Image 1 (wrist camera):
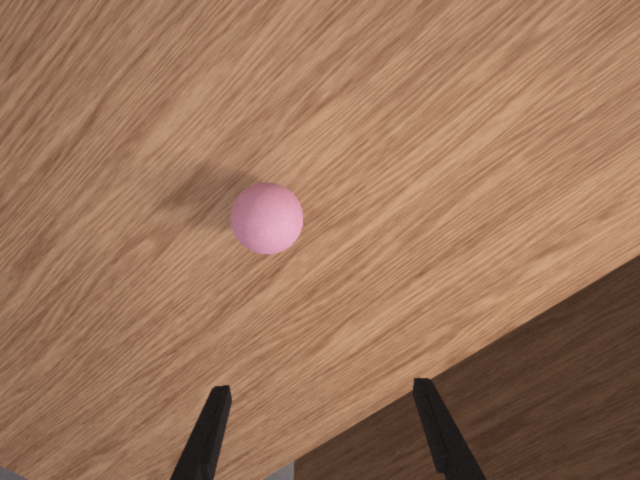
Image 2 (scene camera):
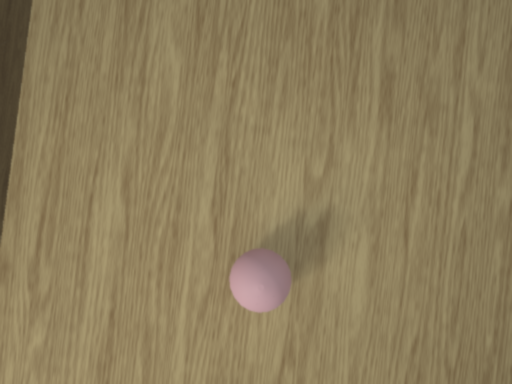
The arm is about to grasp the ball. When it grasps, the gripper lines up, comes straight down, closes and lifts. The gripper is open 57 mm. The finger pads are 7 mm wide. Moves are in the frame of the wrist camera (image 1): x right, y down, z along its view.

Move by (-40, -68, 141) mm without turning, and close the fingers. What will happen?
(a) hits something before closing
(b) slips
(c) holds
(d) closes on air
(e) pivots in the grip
c

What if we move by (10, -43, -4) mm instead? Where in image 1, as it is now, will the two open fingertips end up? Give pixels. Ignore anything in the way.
(260, 256) and (449, 249)
